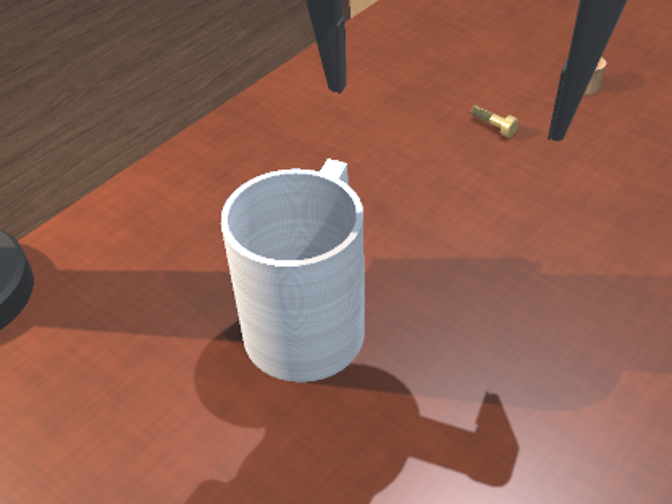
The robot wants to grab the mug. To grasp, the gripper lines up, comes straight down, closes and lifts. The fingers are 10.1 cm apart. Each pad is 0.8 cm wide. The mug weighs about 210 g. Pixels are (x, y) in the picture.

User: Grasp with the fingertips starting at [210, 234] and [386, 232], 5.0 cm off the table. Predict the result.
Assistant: It's held firmly, and lifts cleanly.
